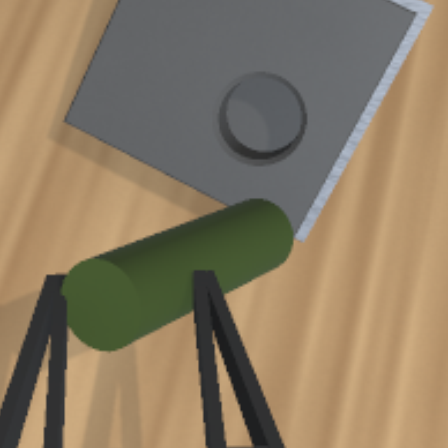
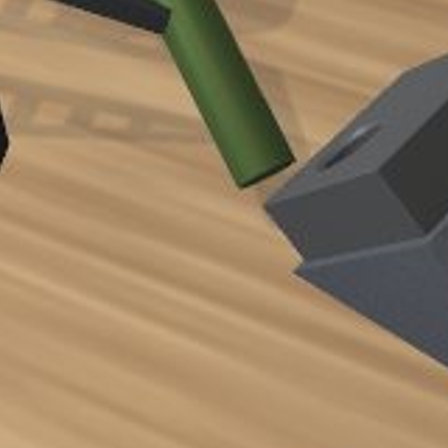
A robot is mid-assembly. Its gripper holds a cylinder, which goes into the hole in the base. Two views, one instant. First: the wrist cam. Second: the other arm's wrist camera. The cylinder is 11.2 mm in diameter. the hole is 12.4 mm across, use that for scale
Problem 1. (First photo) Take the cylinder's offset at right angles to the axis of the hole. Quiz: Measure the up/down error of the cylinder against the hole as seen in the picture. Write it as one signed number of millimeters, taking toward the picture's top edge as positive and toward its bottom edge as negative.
-17 mm
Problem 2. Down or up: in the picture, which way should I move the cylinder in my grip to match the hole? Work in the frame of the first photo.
up
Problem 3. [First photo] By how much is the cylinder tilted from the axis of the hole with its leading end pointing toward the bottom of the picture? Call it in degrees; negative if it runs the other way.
-1
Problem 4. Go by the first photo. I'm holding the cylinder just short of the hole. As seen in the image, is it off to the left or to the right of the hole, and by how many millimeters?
To the right, 1 mm
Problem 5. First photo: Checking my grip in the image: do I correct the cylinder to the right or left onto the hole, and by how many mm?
Left, 1 mm
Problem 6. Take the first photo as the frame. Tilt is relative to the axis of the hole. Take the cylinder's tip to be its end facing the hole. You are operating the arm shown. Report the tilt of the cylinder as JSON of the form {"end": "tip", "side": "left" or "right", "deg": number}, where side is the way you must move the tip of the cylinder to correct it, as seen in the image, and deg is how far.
{"end": "tip", "side": "left", "deg": 20}
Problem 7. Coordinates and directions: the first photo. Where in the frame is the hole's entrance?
(258, 119)
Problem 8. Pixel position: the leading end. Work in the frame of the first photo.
(258, 235)
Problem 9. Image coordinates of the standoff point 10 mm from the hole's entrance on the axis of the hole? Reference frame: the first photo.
(252, 126)
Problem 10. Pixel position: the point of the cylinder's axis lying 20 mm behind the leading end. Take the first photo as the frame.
(195, 263)
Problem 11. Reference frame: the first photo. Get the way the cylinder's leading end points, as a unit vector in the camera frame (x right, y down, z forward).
[0.56, -0.20, 0.81]
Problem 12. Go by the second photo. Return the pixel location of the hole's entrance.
(350, 144)
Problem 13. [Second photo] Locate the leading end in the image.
(267, 174)
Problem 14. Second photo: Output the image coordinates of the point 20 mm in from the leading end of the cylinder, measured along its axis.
(216, 72)
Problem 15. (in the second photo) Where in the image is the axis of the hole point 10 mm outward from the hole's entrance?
(314, 96)
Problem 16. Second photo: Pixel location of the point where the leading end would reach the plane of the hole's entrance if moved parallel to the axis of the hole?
(277, 187)
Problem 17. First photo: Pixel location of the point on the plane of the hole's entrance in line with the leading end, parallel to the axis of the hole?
(260, 231)
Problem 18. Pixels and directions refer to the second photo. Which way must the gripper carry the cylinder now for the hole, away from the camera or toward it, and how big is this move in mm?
Toward the camera, 9 mm.
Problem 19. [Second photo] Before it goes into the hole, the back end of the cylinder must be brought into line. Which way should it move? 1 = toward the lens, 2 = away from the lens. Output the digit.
1
